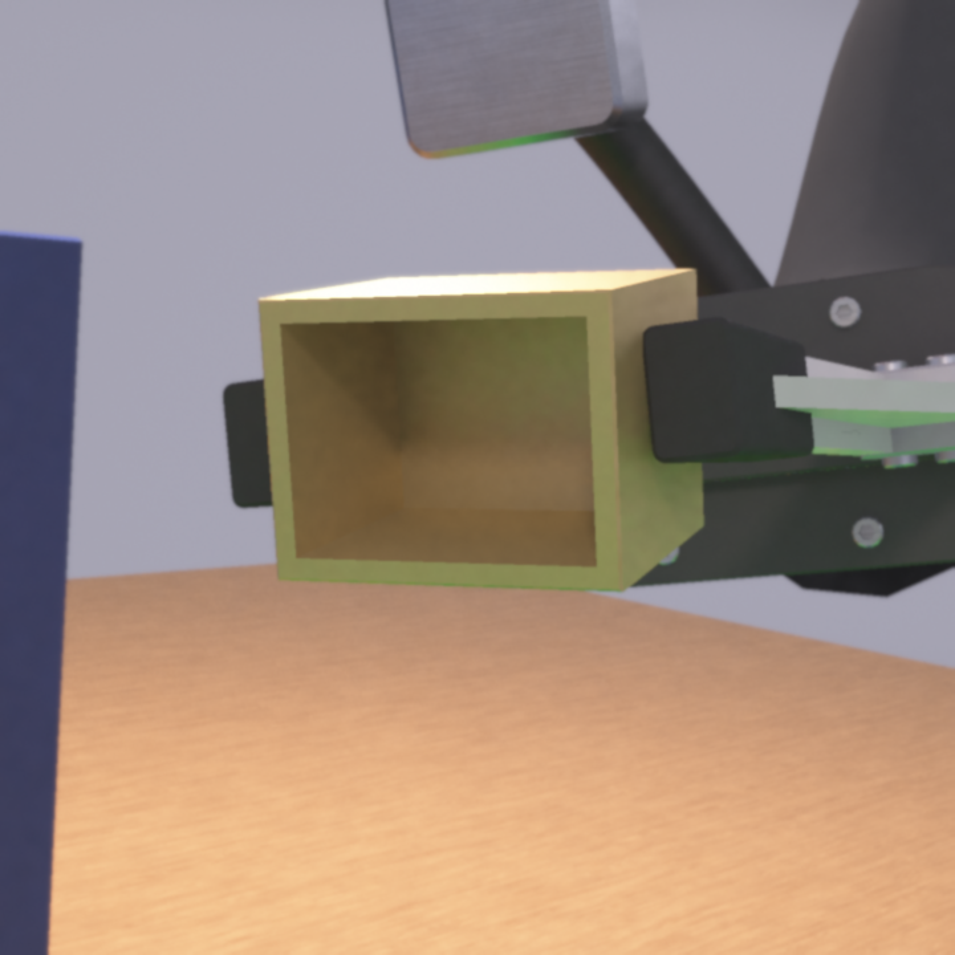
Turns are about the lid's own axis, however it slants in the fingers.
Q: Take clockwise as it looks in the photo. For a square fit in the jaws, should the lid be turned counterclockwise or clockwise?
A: counterclockwise
